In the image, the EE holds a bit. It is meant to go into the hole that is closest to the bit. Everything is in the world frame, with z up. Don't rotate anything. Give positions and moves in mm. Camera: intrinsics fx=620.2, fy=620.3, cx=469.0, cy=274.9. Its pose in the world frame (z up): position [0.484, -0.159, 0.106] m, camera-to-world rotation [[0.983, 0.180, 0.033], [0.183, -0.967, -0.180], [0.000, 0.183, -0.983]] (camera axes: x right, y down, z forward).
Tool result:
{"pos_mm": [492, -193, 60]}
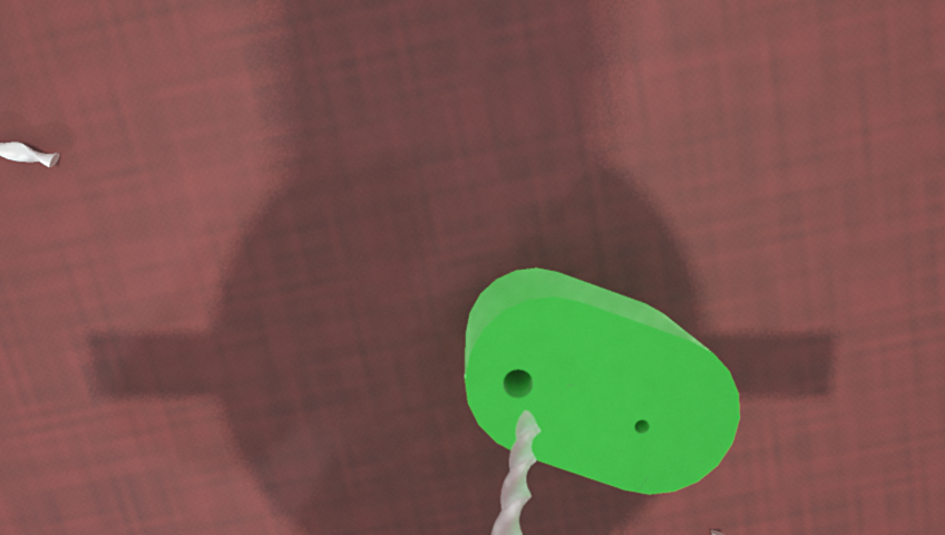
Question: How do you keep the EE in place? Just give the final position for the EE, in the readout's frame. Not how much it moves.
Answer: [492, -193, 60]
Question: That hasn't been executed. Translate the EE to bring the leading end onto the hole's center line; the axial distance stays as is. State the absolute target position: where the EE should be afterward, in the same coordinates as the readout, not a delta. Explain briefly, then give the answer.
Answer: Now at [492, -193, 60]
Move by [-2, 2, 0]
x: 492 - 2 = 490
y: -193 + 2 = -191
z: 60 + 0 = 60
So: [490, -191, 60]
